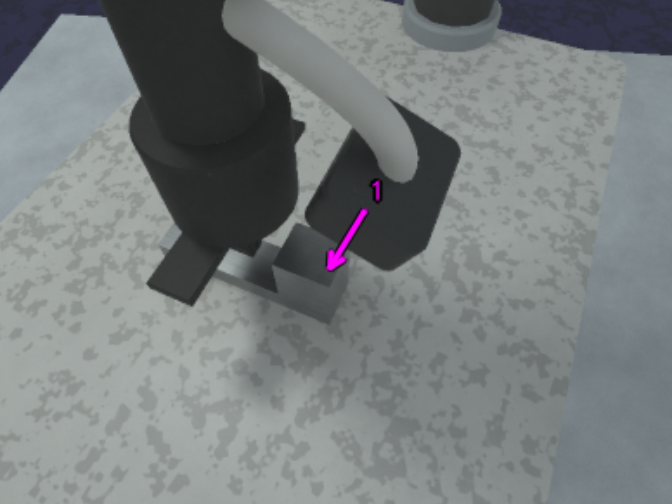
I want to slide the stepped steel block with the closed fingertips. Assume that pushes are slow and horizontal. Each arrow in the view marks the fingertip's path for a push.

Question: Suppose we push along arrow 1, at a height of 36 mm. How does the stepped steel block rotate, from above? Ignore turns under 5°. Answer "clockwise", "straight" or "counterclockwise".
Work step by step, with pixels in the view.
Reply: The push goes from (364, 211) to (329, 267).
In the view, it goes mostly down.
The center of mass is at (274, 266). Projected to the push's height, it's at (271, 252).
The push's line passes right of the center of mass.
Pushing down, right of the center of mass, turns it clockwise.
Answer: clockwise
